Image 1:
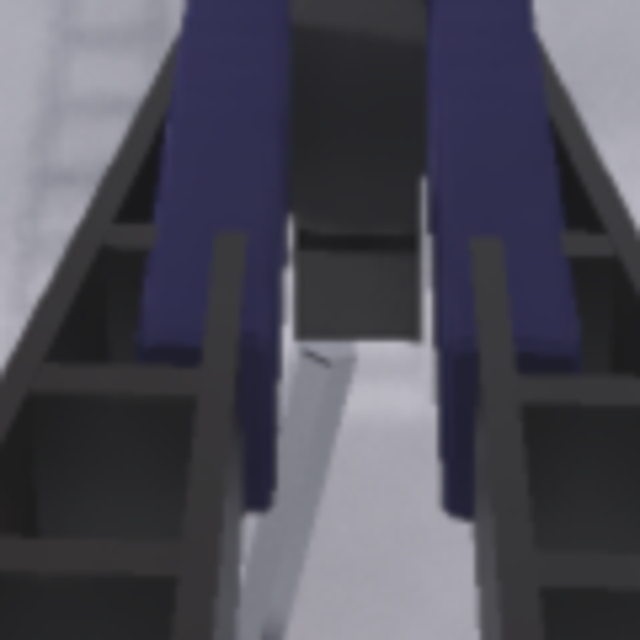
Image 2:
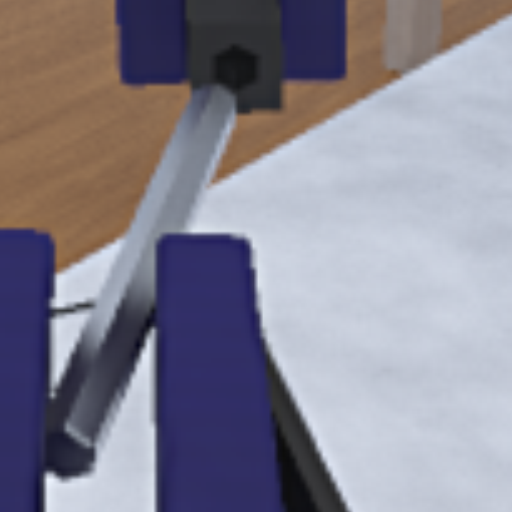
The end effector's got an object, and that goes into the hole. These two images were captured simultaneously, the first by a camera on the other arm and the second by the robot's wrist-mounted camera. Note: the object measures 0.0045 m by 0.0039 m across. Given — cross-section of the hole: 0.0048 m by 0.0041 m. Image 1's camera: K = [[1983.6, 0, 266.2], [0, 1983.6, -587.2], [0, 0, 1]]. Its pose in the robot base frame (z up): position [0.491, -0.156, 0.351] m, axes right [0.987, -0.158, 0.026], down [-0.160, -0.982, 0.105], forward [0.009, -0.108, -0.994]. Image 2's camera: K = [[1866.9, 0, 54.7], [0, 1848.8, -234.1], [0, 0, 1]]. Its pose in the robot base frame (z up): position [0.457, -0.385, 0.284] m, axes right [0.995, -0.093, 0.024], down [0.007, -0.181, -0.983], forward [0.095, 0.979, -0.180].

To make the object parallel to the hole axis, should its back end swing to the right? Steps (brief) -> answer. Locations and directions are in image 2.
Leading end at (214, 104)
30 mm back along its center line: (133, 291)
If it were straight, that would be at (225, 297)
The difference has a component of 91.2 px to the left
At about 13.89 px/mm, that's 91.2 / 13.89 = 6.6 mm
Its back end leans asin(6.6 / 30) = 13° that way, so its leading end points to the right
=> Yes

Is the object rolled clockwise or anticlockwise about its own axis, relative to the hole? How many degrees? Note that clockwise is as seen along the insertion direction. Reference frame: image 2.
Clockwise, 6°
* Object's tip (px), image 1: (327, 341)
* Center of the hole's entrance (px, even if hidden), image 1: (358, 295)
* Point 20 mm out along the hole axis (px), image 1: (357, 553)
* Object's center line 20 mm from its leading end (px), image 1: (265, 586)
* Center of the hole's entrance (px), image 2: (235, 68)
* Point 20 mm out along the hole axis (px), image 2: (245, 180)
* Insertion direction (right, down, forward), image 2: [0.06, -0.29, 0.95]
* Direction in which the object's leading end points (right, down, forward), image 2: [0.27, -0.29, 0.92]
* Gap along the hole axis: 4.5 mm
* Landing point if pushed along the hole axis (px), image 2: (213, 81)
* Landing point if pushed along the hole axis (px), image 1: (327, 282)

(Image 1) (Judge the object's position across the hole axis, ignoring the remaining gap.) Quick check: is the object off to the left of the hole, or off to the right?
It's off to the left.

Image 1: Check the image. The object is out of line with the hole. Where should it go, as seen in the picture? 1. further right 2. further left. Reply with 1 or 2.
1
